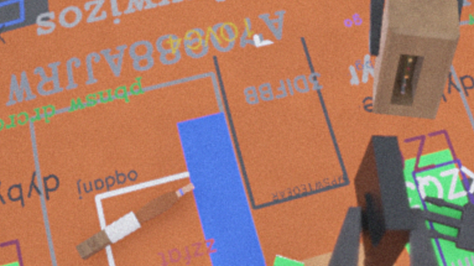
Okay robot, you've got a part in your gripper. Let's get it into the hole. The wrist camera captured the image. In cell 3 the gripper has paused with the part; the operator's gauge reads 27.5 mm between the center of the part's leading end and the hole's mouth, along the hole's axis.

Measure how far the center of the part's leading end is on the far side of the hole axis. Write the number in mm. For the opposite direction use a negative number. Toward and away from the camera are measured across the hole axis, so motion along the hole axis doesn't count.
-4.9
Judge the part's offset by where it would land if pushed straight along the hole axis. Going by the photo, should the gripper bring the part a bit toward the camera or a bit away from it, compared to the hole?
A bit away from the camera, 4.9 mm.
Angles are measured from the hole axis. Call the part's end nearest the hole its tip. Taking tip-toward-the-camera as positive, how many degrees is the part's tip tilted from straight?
5.1 degrees
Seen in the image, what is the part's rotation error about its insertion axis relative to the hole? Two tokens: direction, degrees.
clockwise 6.5
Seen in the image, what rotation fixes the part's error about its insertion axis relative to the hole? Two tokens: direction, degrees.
anticlockwise 6.5
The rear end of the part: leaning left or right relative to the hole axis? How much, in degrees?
9.2 degrees right
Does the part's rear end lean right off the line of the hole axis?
Yes
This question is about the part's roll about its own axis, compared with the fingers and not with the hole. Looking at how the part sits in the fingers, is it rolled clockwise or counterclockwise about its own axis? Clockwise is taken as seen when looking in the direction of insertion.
Clockwise
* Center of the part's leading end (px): (374, 157)
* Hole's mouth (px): (406, 81)
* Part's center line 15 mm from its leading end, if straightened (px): (372, 217)
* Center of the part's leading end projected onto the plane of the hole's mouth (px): (377, 66)
